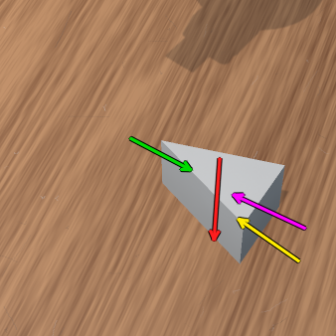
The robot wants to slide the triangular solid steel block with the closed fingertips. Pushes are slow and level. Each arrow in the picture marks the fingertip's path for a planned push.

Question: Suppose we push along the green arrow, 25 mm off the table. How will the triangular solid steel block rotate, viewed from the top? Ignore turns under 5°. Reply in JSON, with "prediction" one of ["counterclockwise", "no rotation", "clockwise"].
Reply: {"prediction": "no rotation"}
